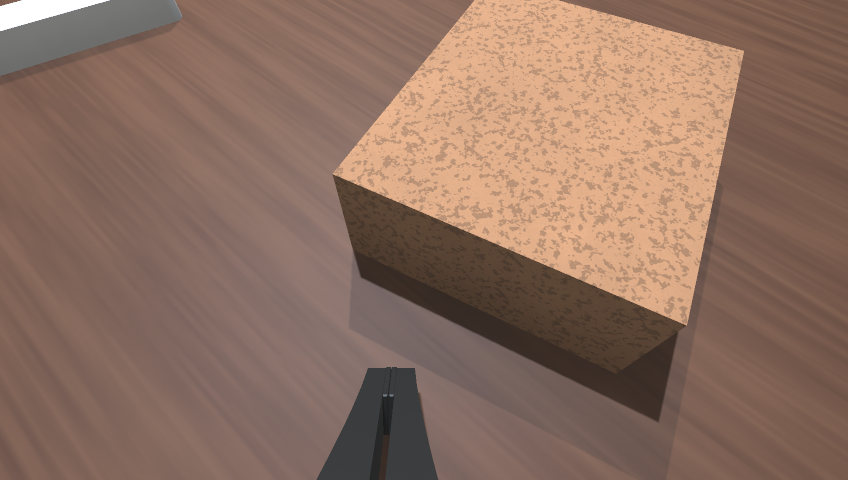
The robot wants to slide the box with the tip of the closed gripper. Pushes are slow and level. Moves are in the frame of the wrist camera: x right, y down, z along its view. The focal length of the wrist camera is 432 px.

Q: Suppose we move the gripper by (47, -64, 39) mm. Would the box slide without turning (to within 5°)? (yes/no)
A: yes
